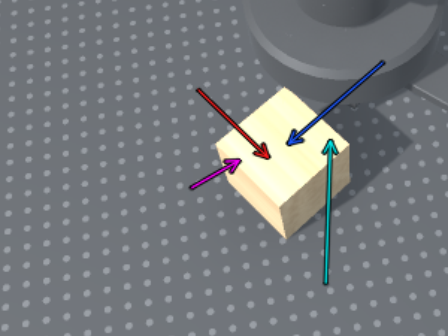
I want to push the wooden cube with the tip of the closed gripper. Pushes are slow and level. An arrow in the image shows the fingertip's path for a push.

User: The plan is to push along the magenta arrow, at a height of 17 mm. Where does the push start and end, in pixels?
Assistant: From (191, 187) to (238, 160)

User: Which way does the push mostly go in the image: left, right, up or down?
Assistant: right

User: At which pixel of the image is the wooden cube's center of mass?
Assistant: (285, 163)

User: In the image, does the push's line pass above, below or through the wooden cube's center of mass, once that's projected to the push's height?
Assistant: Above it

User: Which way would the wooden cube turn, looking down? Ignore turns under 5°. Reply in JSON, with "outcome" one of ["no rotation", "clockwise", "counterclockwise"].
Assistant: {"outcome": "clockwise"}
